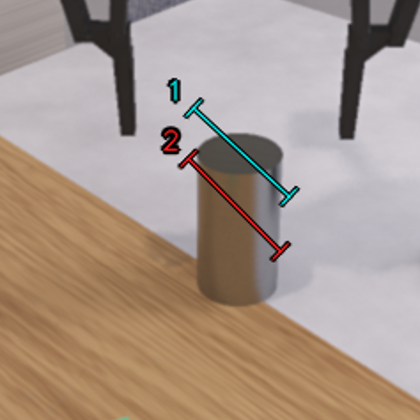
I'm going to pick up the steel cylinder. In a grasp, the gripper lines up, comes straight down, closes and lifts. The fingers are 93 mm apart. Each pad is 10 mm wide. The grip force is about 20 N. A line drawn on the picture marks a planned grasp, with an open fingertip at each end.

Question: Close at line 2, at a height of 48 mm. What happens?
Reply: It's held firmly, and lifts cleanly.
